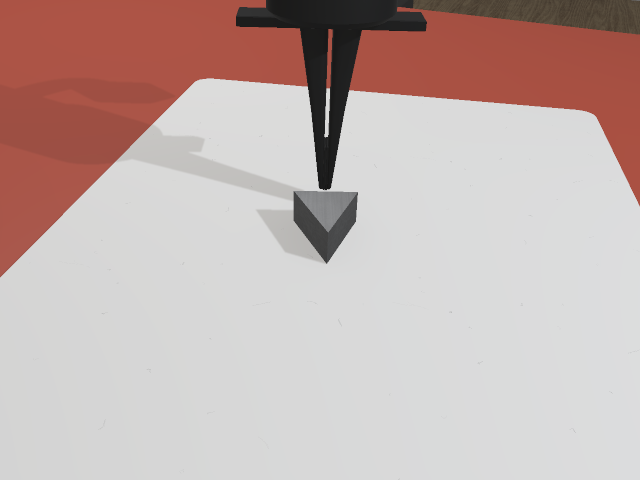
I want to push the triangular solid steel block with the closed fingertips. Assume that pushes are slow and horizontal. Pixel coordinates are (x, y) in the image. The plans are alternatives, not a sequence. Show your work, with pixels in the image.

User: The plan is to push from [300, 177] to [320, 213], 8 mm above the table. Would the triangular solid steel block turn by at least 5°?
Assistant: Center of mass: [325, 219]
The line of the push goes through the center of mass.
That leaves almost no lever to turn it.
Answer: No

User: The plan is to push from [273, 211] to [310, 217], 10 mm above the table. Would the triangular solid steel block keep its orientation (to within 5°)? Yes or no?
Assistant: Center of mass: [325, 219]
Looking along the push, its line passes 1 mm left of the center of mass.
The fingertip meets that side 39° from head-on, so it slides along it, and the force ends up left of the center of mass.
That turns it clockwise.
Answer: No

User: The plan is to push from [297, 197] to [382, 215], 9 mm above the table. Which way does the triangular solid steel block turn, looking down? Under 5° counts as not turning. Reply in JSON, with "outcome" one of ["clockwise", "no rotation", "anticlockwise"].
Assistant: Center of mass: [325, 219]
Looking along the push, its line passes 21 mm left of the center of mass.
Pushing on the left turns it clockwise.
Answer: {"outcome": "clockwise"}

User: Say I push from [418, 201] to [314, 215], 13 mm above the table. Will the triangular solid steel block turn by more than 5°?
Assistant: Center of mass: [325, 219]
Looking along the push, its line passes 2 mm right of the center of mass.
The fingertip meets that side 39° from head-on, so it slides along it, and the force ends up right of the center of mass.
That turns it counterclockwise.
Answer: Yes.

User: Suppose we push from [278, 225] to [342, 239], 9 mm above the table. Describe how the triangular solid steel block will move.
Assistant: Center of mass: [325, 219]
Looking along the push, its line passes 16 mm right of the center of mass.
Pushing on the right turns it counterclockwise.
Answer: It slides, and turns counterclockwise by about 35° (seen from above).

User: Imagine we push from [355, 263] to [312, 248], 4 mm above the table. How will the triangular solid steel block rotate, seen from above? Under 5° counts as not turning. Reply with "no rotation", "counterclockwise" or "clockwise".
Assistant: Center of mass: [325, 219]
Looking along the push, its line passes 24 mm left of the center of mass.
Pushing on the left turns it clockwise.
Answer: clockwise

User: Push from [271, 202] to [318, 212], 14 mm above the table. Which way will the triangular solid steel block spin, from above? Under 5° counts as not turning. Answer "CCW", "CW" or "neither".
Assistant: Center of mass: [325, 219]
The line of the push goes through the center of mass.
The fingertip meets that side 44° from head-on, so it slides along it, and the force ends up left of the center of mass.
That turns it clockwise.
Answer: CW

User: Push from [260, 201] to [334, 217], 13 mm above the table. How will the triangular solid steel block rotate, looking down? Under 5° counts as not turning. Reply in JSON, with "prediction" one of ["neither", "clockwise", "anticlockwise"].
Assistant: Center of mass: [325, 219]
The line of the push goes through the center of mass.
The fingertip meets that side 44° from head-on, so it slides along it, and the force ends up left of the center of mass.
That turns it clockwise.
Answer: {"prediction": "clockwise"}
